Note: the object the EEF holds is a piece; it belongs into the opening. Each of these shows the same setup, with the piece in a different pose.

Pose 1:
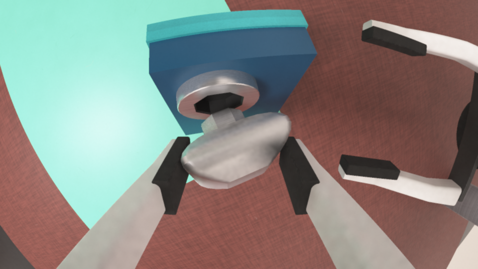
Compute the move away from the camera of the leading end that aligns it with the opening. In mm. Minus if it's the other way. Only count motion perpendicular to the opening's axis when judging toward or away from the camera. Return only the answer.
-5.6
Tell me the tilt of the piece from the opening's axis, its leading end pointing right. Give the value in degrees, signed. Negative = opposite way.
-13
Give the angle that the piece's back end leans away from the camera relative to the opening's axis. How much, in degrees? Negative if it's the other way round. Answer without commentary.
-7
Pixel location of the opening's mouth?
(219, 104)
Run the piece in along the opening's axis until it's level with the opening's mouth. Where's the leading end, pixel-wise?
(218, 108)
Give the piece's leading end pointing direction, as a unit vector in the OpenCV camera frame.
[-0.41, -0.85, 0.34]

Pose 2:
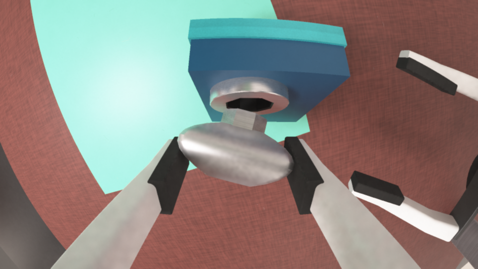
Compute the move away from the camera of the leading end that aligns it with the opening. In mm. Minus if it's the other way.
4.6
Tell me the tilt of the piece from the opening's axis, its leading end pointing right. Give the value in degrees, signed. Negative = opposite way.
15
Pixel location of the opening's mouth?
(249, 105)
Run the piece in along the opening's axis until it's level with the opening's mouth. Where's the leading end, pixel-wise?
(245, 103)
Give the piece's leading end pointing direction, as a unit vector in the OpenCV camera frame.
[0.25, -0.96, 0.15]

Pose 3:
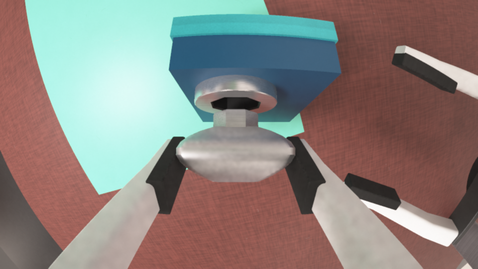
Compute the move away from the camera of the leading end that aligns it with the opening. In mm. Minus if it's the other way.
0.0
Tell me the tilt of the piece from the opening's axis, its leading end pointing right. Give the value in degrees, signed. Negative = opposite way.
0
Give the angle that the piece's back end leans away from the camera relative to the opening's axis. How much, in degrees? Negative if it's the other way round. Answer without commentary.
0
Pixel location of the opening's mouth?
(235, 105)
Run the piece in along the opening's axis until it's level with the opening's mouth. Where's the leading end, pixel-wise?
(235, 105)
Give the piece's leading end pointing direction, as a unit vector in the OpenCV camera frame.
[0.00, -0.99, 0.17]

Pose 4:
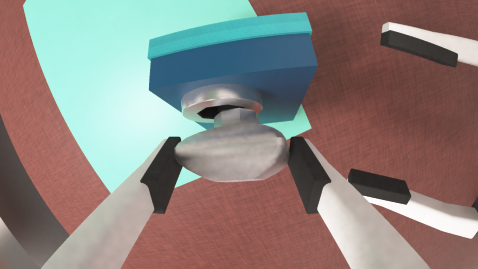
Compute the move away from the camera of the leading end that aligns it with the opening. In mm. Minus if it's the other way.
1.3
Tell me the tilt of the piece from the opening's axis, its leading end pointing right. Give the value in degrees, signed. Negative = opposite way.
2
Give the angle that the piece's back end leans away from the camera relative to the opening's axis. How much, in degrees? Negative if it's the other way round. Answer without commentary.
-4
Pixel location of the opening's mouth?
(222, 112)
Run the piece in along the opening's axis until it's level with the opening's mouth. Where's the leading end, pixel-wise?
(236, 111)
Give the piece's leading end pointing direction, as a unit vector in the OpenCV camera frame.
[-0.04, -0.97, 0.26]

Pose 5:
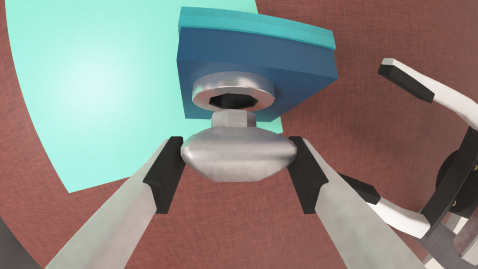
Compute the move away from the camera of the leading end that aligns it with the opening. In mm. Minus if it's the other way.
-0.3
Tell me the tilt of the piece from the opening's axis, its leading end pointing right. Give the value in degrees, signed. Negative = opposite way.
-1
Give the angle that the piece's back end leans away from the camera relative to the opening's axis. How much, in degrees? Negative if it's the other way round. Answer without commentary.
0
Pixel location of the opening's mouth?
(233, 102)
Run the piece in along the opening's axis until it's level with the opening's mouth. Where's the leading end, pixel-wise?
(233, 102)
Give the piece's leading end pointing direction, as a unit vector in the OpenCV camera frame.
[-0.01, -0.98, 0.17]

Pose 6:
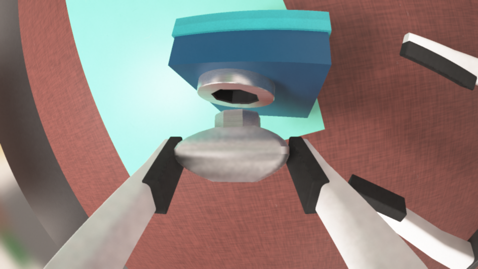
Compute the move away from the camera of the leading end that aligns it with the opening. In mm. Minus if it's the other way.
5.3
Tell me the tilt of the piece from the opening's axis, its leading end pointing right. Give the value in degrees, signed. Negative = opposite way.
-5
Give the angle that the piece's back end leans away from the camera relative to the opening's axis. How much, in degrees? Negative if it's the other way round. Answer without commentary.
-2
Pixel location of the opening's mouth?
(235, 97)
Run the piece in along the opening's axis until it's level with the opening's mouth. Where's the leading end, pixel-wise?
(239, 94)
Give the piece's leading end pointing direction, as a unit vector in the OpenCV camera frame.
[0.00, -0.99, 0.17]

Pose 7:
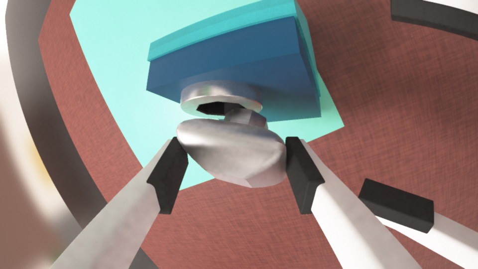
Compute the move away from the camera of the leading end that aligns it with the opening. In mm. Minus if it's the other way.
-2.9
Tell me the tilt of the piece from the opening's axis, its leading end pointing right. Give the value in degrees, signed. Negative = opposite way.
17
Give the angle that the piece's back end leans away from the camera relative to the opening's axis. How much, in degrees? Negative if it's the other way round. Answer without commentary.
-12
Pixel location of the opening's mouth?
(221, 109)
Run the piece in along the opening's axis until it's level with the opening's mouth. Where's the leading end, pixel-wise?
(247, 111)
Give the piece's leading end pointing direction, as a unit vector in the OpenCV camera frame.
[0.29, -0.89, 0.36]
